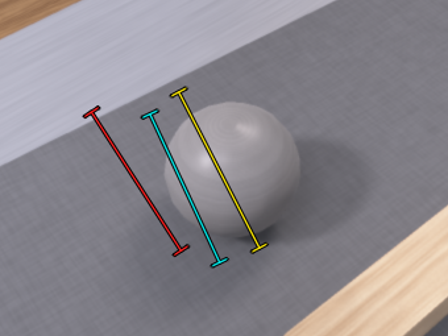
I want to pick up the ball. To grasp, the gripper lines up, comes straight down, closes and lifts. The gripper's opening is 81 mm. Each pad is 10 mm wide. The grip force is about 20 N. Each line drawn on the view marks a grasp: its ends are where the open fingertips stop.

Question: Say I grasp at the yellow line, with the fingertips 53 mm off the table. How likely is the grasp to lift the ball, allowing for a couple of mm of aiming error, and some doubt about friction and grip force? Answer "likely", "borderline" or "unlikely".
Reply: unlikely
